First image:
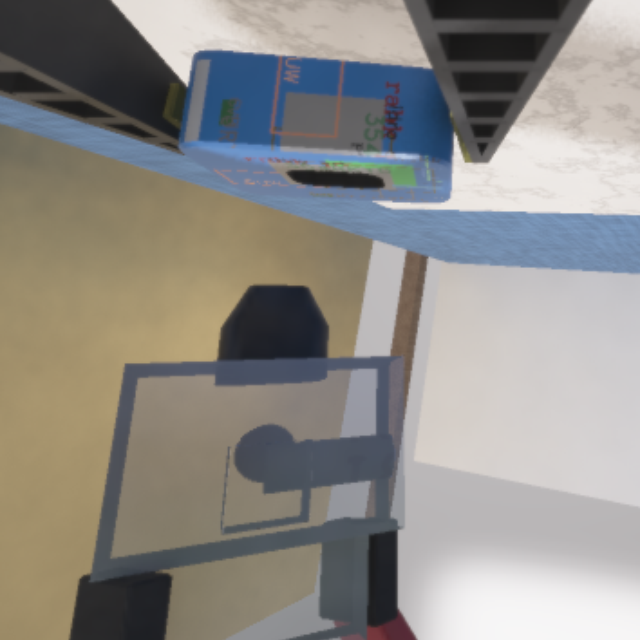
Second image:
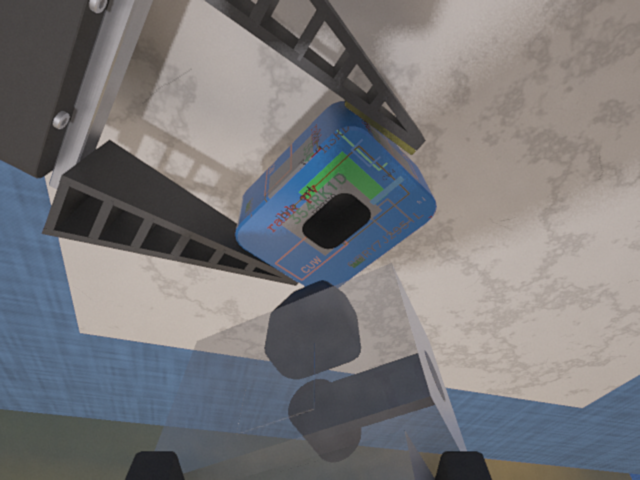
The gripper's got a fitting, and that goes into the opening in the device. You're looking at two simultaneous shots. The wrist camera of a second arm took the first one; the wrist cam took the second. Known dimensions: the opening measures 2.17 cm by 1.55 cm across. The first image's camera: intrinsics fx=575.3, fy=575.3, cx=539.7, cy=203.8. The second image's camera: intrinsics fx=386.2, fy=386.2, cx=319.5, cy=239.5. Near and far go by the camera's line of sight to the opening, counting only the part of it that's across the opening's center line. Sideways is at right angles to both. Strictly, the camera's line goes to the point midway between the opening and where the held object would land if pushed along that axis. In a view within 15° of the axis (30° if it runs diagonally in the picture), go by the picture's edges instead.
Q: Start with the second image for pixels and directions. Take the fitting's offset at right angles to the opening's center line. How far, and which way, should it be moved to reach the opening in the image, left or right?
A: 8.8 mm right

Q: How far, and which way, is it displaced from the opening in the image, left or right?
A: 8.8 mm left

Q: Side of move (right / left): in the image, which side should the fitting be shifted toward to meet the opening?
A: Right

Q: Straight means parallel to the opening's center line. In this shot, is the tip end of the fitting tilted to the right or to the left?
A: It's tilted to the right.

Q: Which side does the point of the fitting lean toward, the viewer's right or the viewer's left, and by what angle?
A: The viewer's right, 2°

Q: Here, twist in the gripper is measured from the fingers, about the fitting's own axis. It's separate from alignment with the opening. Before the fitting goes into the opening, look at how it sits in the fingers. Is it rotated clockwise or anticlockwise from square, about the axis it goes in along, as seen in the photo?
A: It's rotated anticlockwise from square.

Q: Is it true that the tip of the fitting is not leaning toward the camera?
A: Yes

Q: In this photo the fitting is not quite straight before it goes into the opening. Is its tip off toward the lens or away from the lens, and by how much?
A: Away from the lens, 10°

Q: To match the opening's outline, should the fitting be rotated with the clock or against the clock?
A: against

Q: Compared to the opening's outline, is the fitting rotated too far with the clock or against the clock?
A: with

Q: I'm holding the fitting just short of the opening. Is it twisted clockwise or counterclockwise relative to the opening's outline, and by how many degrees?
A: Clockwise, 19 degrees.

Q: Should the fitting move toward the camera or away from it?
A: toward

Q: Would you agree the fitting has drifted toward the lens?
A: No
